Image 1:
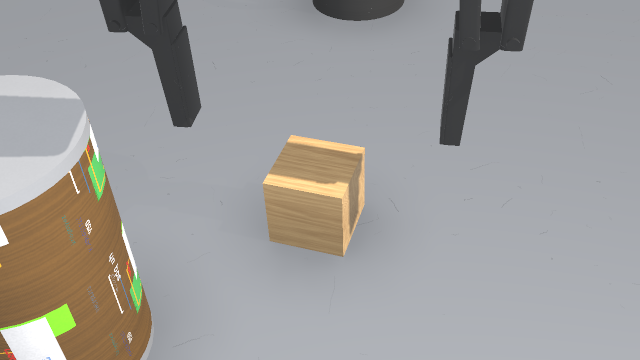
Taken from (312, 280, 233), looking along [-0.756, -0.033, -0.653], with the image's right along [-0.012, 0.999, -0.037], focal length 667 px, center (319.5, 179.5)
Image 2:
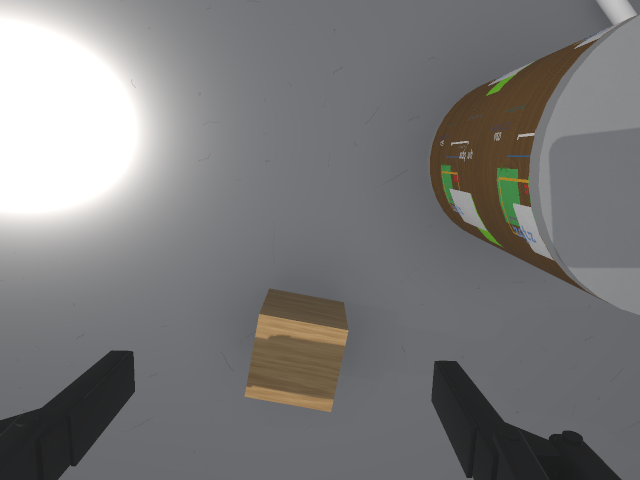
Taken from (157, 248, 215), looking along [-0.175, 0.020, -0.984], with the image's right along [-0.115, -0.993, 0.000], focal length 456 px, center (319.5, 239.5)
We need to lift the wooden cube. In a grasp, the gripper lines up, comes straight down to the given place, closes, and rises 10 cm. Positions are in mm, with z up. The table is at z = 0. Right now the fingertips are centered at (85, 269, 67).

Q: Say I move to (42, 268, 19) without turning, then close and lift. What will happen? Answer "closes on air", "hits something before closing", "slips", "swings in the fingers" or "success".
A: closes on air

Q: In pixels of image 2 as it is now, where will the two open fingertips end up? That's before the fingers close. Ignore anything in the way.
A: (194, 409) and (416, 415)

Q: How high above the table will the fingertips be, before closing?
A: 19 mm
